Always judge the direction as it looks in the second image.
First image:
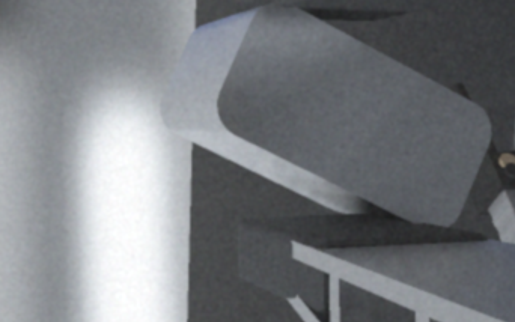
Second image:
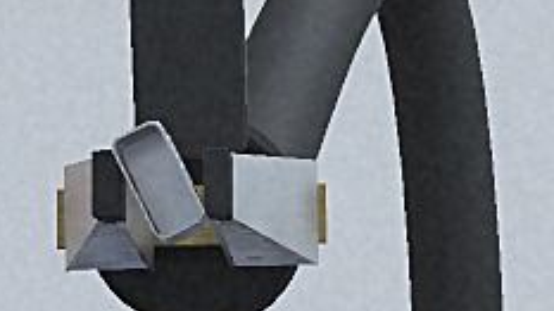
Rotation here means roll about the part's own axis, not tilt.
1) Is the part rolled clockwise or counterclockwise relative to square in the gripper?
counterclockwise
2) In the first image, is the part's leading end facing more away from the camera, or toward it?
away
